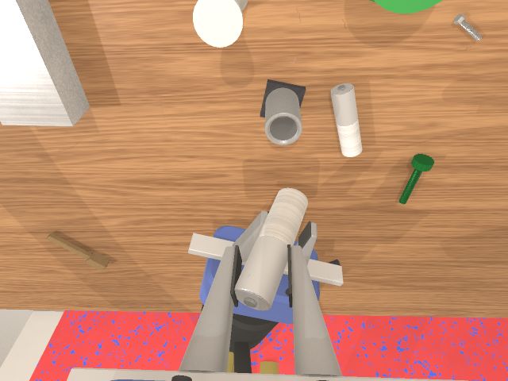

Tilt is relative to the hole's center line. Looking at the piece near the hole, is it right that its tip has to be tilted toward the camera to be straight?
No

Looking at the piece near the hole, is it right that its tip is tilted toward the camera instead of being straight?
Yes

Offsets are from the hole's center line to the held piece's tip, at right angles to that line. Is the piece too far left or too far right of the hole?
right

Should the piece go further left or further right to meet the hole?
left

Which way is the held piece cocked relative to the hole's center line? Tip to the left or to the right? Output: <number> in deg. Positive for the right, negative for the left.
20
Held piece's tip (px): [292, 198]
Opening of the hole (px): [283, 130]
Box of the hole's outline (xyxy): [269, 117, 297, 141]
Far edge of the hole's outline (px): [284, 141]
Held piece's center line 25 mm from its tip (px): [274, 243]
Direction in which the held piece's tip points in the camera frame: [0.37, -0.69, 0.62]
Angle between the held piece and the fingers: 19°
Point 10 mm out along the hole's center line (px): [284, 139]
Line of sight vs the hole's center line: 32°
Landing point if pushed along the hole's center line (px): [287, 129]
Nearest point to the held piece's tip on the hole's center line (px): [287, 199]
